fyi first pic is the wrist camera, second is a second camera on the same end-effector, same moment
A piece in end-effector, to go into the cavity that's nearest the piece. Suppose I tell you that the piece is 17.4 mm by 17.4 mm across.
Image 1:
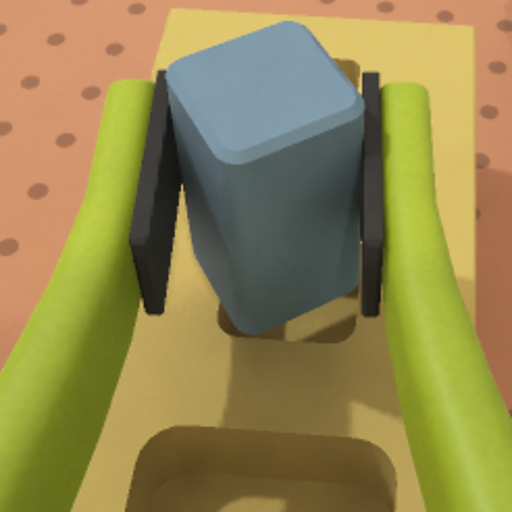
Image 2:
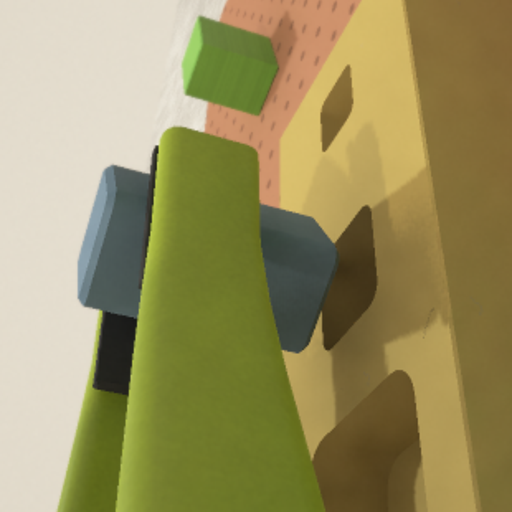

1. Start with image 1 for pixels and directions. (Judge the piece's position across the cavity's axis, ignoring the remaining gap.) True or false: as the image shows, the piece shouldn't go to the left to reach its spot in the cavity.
True
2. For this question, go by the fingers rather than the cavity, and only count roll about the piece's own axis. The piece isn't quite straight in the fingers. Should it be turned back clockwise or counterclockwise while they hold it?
It should be turned back clockwise, 30 degrees.
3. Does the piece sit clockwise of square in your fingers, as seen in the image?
No
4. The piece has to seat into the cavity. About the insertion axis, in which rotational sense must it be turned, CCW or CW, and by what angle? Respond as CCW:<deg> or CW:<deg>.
CW:34
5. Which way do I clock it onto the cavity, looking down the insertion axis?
Clockwise
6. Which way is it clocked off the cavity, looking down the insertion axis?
Counterclockwise
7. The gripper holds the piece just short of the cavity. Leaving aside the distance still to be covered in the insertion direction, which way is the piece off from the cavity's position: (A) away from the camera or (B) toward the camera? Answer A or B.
B
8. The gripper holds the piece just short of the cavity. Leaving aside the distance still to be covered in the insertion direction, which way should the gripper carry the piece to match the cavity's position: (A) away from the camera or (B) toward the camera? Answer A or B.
A
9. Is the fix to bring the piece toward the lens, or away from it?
Away from the lens, 1.2 mm.
